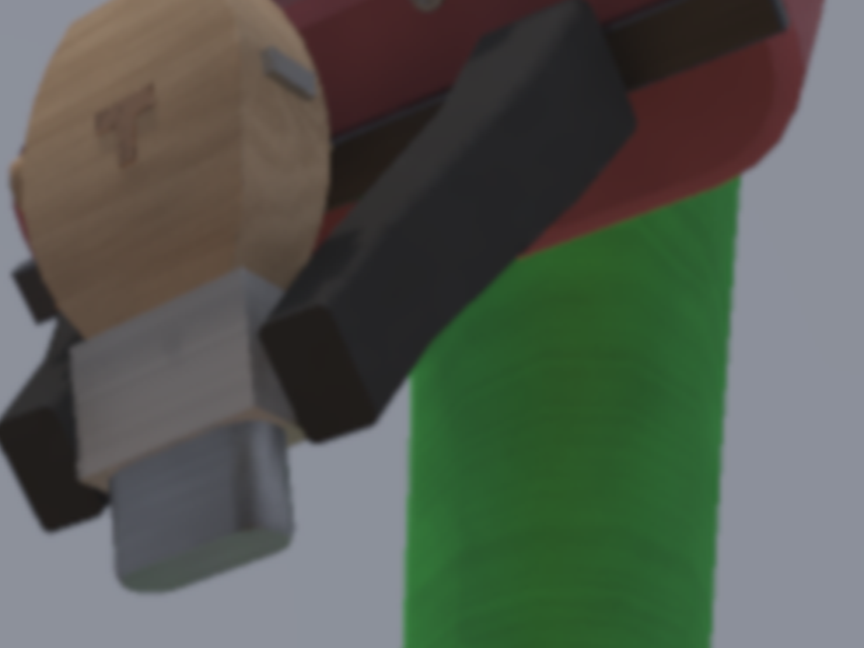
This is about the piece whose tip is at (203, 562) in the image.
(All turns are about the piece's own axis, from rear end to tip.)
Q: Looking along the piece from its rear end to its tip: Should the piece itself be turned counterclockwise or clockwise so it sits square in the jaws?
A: counterclockwise

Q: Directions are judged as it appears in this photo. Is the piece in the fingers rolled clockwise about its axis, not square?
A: no
